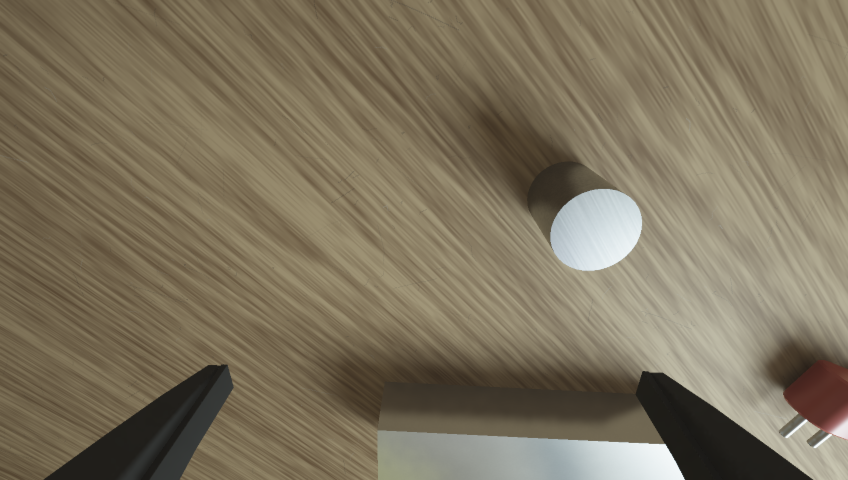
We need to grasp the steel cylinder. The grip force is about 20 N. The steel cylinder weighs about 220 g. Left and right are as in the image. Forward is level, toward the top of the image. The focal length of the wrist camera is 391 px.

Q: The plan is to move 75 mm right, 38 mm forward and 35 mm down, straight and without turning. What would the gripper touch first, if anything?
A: Nothing
